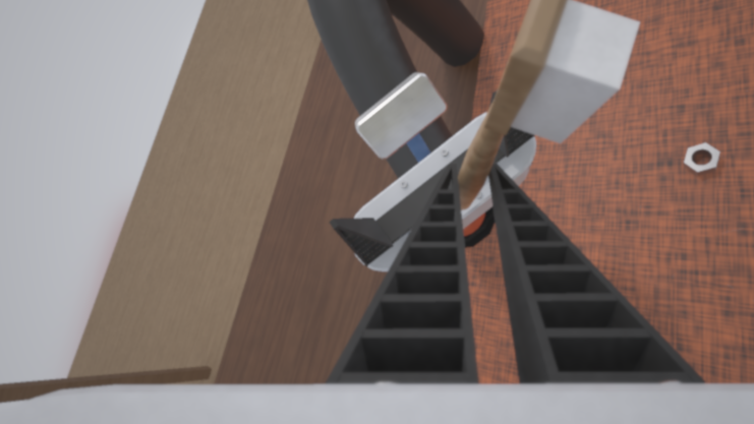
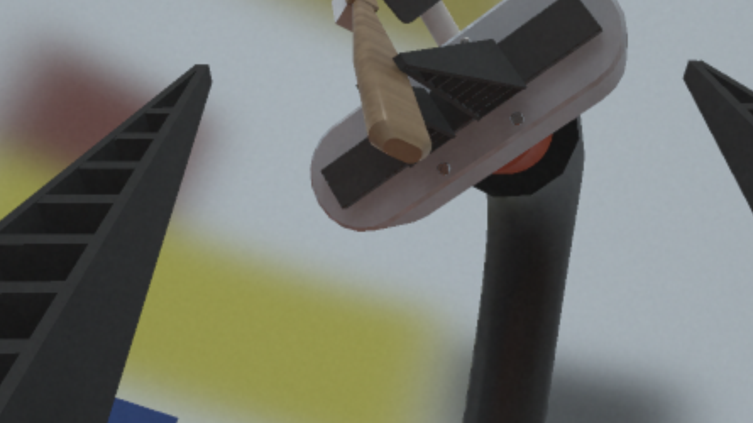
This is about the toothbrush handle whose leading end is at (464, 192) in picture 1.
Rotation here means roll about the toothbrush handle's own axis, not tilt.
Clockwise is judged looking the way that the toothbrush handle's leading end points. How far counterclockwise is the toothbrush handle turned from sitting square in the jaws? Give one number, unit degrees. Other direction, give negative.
-20
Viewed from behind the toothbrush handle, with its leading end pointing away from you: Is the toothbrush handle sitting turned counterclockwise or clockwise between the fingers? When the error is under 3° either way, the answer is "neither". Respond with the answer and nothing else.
Clockwise
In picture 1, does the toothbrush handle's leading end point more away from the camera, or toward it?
Away
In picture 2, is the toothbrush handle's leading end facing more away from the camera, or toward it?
Toward
